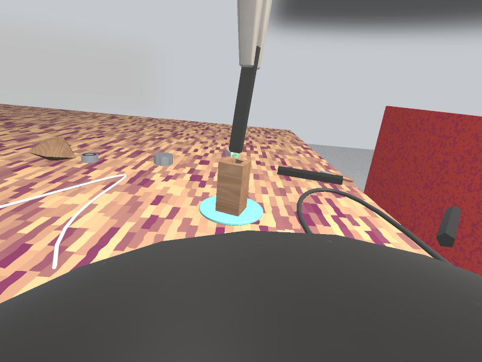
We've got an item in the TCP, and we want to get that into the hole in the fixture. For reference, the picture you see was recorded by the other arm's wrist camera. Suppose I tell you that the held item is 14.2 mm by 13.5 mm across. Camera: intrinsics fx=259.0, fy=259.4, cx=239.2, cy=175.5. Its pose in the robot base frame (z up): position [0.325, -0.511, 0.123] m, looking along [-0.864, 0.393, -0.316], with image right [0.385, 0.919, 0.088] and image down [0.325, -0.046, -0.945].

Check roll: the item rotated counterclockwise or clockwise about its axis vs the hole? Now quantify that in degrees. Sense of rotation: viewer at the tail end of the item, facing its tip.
Hard to tell from this view: probably between 16° clockwise and 17° counterclockwise. I'd look again from closer, or from another side.

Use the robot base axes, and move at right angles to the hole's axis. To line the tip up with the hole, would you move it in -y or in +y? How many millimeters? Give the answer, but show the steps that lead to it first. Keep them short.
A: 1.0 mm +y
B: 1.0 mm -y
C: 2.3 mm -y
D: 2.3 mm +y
Move right ≈ 0.9 mm, along [0.39, 0.92, 0.00]
Move away from the camera ≈ -8.0 mm, along [-0.92, 0.39, 0.00]
y: 0.9 × 0.92 + -8.0 × 0.39 = -2.3 mm
Answer: C

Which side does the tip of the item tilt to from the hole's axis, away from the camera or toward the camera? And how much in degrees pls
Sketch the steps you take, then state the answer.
If it were straight, the item would be seen about 77° from end-on
It's seen about 75° from end-on
Its tail end leans 77 - 75 = 2° toward the camera, so its tip points away from the camera
Answer: away, 2°

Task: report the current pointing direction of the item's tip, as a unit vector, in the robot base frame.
[-0.06, -0.06, -1.00]

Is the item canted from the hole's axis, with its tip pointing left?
yes

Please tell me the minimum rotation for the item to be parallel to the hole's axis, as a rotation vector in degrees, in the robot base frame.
[4, -3, 0]

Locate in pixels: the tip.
x=235, y=151

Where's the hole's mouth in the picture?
x=235, y=161

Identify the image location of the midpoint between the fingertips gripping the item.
x=249, y=68

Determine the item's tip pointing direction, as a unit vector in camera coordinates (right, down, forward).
[-0.17, 0.93, 0.34]

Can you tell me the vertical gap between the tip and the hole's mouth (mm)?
8.1 mm

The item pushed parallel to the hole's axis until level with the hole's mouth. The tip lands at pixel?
x=234, y=159
